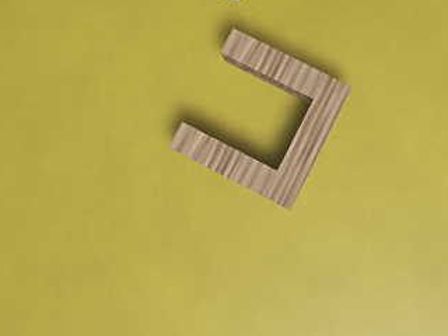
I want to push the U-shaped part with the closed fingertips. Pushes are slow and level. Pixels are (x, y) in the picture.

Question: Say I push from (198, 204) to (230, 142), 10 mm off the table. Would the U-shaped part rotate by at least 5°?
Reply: Yes
